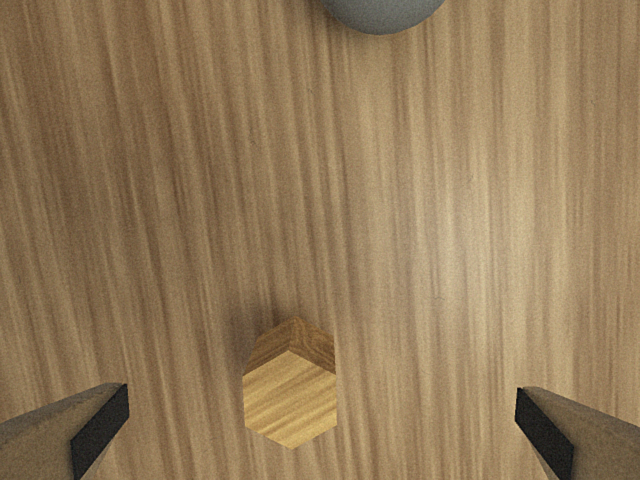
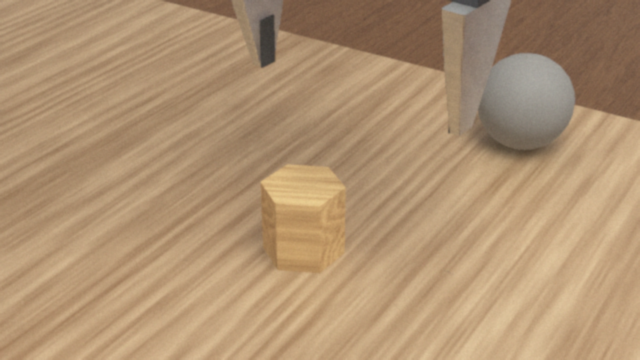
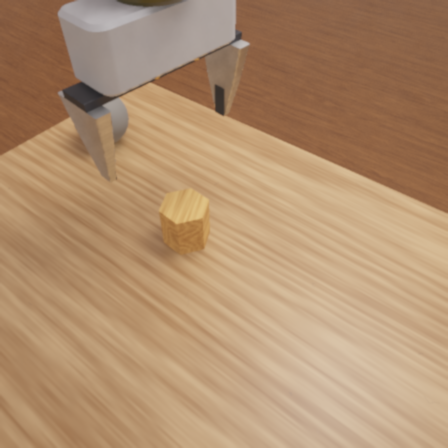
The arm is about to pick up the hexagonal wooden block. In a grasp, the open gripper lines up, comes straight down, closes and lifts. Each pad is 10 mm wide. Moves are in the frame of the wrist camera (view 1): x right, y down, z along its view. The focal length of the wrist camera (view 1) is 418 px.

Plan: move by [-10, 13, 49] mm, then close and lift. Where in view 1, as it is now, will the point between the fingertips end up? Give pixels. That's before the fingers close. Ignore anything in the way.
[296, 387]

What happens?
It's held firmly, and lifts cleanly.
